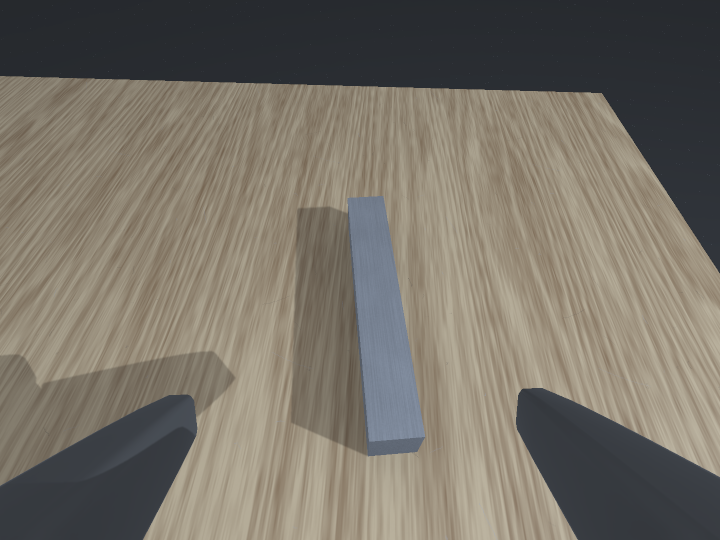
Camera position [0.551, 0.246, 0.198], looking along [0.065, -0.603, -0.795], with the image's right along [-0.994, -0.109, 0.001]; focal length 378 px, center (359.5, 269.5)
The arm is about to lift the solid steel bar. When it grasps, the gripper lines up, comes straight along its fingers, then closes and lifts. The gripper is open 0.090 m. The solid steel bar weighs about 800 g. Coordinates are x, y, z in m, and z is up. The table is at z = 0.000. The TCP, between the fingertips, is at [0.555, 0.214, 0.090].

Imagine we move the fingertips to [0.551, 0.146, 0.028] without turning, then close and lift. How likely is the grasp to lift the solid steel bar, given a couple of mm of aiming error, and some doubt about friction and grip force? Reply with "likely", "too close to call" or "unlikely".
too close to call
